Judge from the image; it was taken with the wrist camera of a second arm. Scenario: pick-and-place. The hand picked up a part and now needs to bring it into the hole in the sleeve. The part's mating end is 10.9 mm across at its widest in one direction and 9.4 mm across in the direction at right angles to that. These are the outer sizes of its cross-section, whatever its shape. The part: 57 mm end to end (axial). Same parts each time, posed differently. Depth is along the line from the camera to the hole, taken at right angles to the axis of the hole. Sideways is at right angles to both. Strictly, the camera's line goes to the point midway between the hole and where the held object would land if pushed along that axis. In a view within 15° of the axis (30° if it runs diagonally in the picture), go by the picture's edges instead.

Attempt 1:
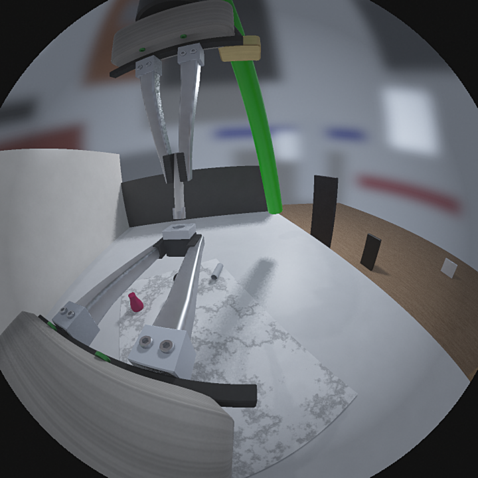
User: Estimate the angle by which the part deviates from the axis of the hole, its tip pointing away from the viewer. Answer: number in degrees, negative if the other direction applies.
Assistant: -8.9
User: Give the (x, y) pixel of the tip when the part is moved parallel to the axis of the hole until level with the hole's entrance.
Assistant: (181, 226)
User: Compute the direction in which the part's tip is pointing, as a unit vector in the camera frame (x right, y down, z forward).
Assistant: [0.04, 0.98, 0.18]
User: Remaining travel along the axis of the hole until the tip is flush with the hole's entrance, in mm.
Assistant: 7 mm

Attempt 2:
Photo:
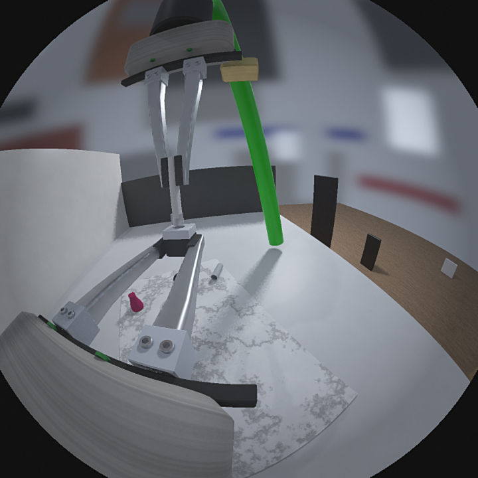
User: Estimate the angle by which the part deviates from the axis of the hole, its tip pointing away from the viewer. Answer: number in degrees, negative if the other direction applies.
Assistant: 0.0
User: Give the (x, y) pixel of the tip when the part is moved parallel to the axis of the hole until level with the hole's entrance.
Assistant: (179, 226)
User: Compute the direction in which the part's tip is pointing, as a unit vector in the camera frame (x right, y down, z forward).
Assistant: [0.04, 0.94, 0.34]
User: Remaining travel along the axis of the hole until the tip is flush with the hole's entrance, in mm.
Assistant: 2 mm

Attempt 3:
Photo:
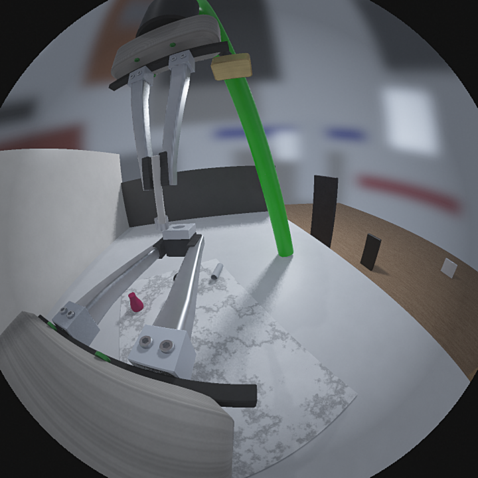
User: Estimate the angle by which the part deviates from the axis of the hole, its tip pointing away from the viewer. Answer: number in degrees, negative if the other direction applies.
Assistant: 12.3
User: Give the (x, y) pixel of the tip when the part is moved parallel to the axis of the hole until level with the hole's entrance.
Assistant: (164, 231)
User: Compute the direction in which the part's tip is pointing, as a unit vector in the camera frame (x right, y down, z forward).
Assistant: [-0.05, 0.85, 0.52]
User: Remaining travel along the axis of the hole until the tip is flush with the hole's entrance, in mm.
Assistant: 3 mm

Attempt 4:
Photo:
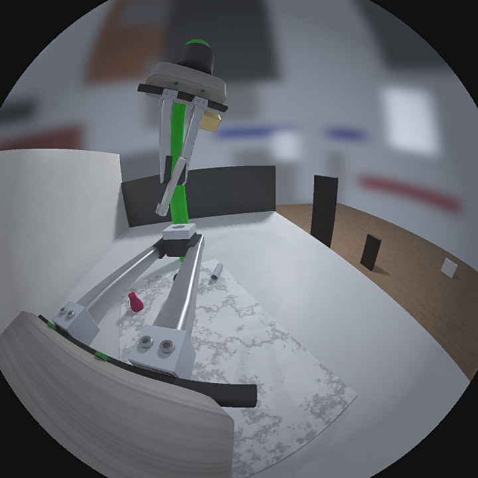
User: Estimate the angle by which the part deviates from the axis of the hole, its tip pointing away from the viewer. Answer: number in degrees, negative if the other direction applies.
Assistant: 15.7
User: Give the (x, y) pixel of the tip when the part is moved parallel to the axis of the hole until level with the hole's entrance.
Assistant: (163, 223)
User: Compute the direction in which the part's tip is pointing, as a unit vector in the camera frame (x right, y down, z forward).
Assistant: [-0.45, 0.82, 0.35]
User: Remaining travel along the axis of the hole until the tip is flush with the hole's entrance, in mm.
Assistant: 10 mm

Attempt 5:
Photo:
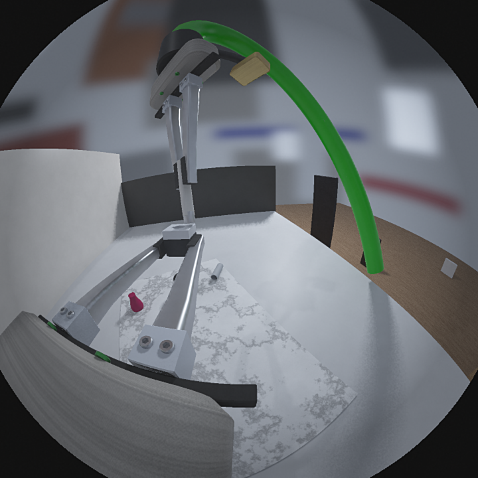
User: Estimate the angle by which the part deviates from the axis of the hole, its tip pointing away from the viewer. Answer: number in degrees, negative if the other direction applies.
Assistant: -15.8
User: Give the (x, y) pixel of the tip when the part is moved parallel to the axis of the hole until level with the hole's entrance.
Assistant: (190, 225)
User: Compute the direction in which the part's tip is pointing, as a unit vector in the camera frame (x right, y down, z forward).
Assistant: [0.15, 0.98, 0.09]
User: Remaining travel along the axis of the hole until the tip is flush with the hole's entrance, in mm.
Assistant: 2 mm

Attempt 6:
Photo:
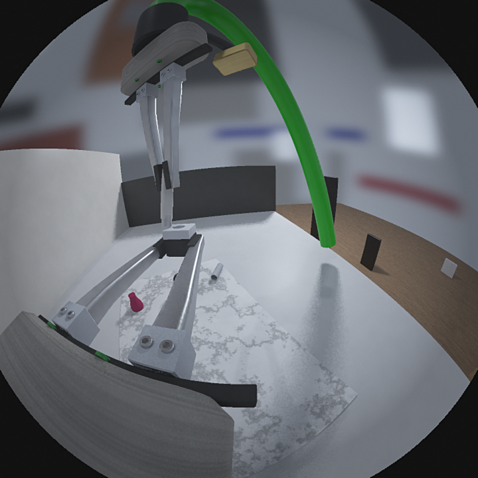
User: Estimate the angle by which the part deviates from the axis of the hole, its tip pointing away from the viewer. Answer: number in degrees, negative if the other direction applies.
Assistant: -11.4
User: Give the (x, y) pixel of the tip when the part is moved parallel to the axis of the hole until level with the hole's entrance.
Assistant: (167, 227)
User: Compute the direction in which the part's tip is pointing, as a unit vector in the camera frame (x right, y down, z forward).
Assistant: [-0.01, 0.99, 0.12]
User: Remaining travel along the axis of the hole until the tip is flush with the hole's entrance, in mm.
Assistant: 1 mm

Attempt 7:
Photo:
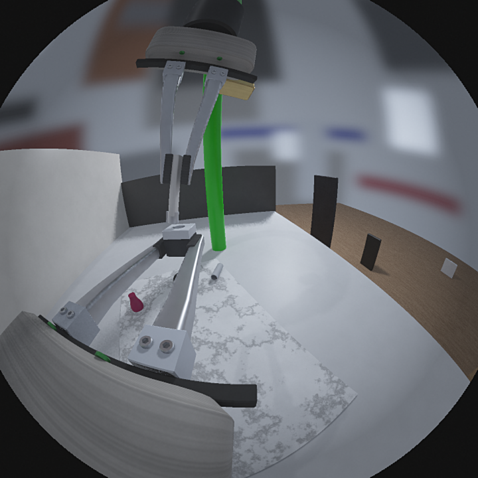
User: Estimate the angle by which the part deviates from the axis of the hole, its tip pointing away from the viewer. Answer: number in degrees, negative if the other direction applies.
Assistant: -0.3
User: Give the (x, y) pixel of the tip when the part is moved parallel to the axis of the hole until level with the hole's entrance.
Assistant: (173, 227)
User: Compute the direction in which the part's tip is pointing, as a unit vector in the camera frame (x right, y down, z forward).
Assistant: [-0.12, 0.95, 0.27]
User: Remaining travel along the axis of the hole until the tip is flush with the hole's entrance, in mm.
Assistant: 4 mm

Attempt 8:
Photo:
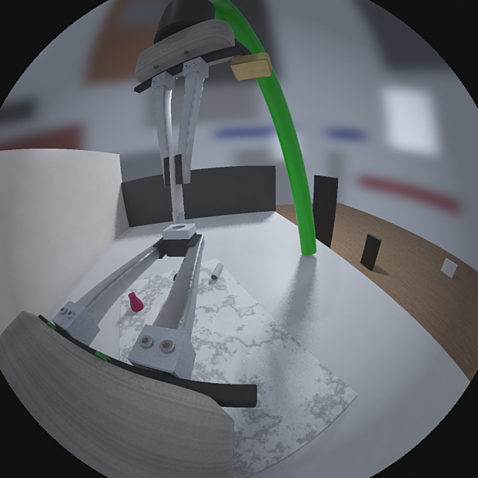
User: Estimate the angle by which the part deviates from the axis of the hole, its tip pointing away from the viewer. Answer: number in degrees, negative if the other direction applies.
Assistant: -2.0
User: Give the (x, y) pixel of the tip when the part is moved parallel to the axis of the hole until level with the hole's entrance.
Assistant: (180, 226)
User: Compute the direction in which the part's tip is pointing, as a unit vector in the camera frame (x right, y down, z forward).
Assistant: [0.03, 0.95, 0.31]
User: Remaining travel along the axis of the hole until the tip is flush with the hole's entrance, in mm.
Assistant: 3 mm
